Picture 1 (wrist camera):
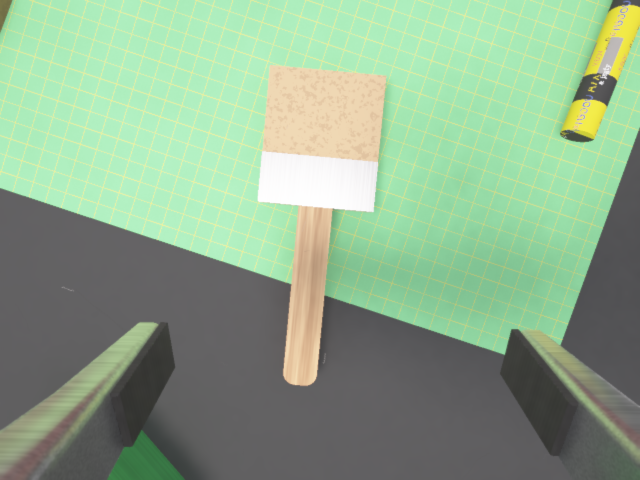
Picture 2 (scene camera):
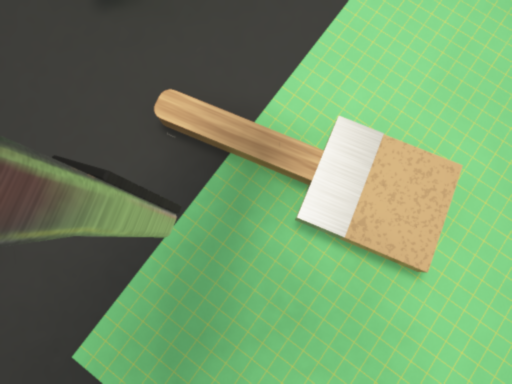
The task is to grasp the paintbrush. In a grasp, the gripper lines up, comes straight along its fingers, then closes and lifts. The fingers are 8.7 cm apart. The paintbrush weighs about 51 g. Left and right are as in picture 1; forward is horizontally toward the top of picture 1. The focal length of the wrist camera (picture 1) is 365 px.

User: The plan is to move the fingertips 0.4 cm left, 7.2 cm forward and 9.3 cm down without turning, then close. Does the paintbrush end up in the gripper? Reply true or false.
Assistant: false

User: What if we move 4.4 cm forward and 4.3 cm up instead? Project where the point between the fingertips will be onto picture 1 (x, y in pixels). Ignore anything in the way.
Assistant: (351, 143)

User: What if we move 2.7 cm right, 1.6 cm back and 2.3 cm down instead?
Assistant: (416, 372)

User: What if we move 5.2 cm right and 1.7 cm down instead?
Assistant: (504, 329)

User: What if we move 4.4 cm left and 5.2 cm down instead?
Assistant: (224, 304)

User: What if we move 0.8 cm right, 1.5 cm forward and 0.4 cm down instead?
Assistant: (366, 288)

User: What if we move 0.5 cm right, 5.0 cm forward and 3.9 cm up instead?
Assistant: (385, 102)

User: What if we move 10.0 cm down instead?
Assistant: (329, 285)
